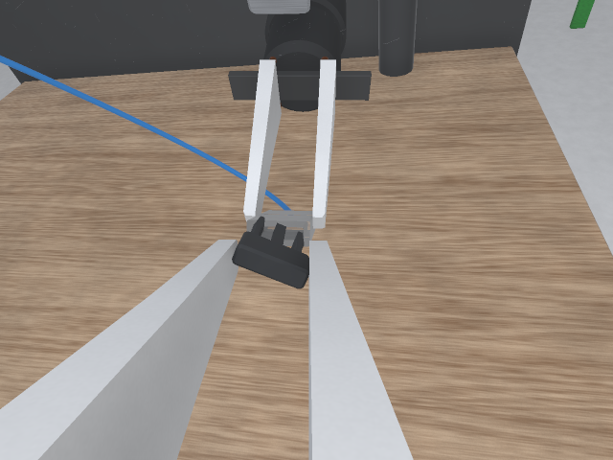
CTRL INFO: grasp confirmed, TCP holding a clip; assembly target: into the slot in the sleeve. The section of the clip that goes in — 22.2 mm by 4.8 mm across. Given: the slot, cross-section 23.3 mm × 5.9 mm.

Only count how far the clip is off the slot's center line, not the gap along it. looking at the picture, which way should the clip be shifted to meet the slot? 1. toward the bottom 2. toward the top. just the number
1

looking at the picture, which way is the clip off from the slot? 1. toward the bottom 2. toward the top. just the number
2

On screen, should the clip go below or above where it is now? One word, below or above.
below

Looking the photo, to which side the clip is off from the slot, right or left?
Right

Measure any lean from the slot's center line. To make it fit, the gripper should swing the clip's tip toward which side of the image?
Right

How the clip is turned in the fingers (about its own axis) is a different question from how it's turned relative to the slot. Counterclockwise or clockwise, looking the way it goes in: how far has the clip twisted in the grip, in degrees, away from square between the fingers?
clockwise, 23 degrees

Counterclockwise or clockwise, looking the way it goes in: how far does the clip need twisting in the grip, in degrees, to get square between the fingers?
counterclockwise, 23 degrees

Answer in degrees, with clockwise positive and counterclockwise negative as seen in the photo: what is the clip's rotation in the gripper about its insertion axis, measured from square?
+23°

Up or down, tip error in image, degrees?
Up 10°

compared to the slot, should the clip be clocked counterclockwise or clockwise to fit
counterclockwise
